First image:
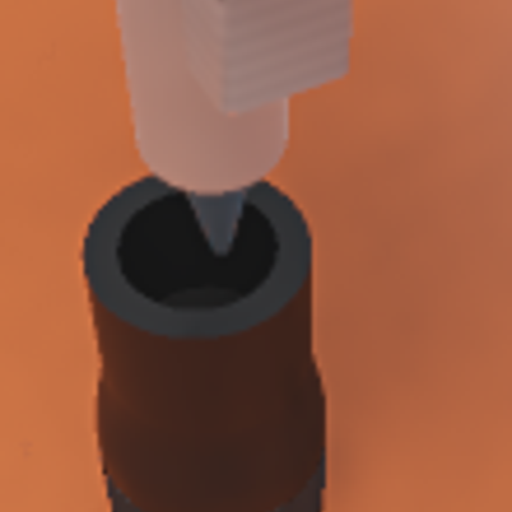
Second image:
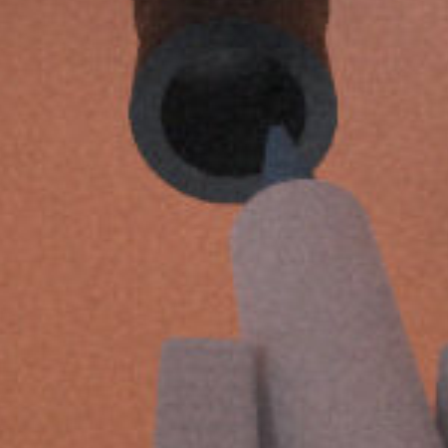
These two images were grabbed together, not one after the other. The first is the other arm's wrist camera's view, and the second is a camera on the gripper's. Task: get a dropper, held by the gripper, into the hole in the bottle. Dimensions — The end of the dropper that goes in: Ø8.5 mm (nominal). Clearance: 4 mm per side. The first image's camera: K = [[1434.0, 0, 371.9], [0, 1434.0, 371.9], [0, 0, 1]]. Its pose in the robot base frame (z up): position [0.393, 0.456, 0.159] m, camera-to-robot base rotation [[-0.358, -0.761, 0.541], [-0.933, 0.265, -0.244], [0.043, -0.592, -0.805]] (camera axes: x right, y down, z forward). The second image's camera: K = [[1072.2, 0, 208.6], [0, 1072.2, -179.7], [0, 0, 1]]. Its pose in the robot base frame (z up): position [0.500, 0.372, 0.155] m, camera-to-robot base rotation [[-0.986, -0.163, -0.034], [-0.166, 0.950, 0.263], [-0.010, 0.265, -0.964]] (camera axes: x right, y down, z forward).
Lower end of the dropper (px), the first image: (221, 247)
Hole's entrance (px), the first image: (197, 248)
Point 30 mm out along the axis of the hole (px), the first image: (178, 15)
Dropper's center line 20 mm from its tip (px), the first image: (210, 111)
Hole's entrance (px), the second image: (233, 114)
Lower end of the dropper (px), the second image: (276, 131)
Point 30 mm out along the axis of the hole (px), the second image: (237, 301)
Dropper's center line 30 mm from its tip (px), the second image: (325, 347)
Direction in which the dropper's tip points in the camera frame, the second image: [-0.07, -0.31, 0.95]
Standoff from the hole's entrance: 4.4 mm
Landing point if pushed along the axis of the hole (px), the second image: (274, 110)
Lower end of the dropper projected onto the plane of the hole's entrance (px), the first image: (223, 276)

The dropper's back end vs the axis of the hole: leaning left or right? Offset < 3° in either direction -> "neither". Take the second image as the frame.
Right

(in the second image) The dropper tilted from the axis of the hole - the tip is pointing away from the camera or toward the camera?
Toward

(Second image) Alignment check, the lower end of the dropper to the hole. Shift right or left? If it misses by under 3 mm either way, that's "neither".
Left

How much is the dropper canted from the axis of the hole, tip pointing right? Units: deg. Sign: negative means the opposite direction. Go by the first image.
1

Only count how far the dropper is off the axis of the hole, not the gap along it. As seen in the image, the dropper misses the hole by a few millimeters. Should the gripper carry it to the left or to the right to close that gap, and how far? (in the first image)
To the left, 2.3 mm
